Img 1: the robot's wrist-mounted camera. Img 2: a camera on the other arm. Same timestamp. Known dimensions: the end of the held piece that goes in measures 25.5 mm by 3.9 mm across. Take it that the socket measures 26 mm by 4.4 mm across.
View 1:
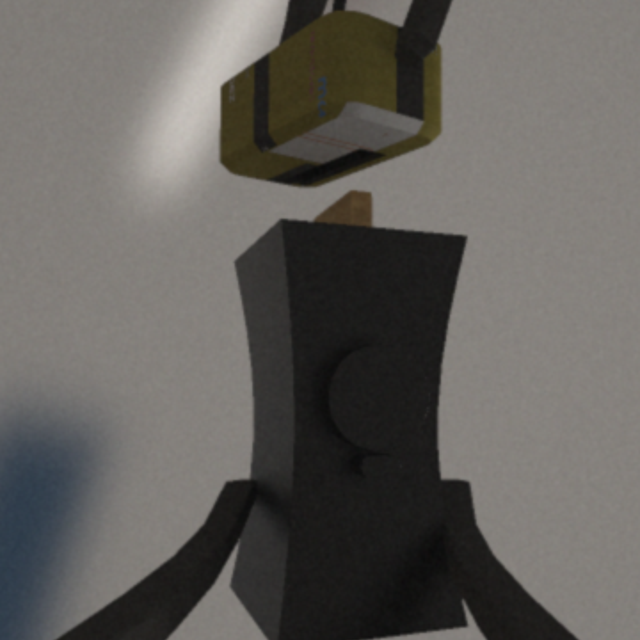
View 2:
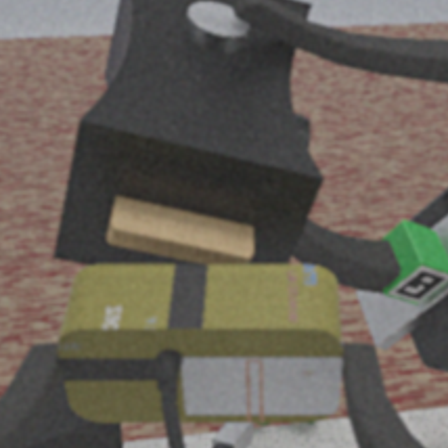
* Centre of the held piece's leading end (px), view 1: (340, 206)
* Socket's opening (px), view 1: (331, 168)
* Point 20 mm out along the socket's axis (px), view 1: (330, 273)
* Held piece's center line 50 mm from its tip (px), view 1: (338, 468)
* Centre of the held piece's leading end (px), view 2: (180, 250)
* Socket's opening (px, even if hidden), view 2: (178, 286)
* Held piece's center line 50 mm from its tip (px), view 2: (198, 97)
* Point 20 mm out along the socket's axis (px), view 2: (187, 212)
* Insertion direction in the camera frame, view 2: [0.00, 0.64, -0.77]
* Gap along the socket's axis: 6.8 mm
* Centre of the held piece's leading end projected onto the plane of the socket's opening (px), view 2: (176, 277)
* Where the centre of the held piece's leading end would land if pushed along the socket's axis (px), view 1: (340, 170)
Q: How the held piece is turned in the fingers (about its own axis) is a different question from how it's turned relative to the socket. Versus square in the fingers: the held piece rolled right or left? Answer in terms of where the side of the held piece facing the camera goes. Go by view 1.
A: Right
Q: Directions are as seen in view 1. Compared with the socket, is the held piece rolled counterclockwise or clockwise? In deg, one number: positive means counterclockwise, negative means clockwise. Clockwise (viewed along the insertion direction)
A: +17
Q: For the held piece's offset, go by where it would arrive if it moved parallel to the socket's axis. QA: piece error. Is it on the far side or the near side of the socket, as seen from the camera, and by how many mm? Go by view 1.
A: Far side, 1.3 mm
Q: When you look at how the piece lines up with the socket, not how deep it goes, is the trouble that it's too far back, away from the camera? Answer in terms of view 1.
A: Yes
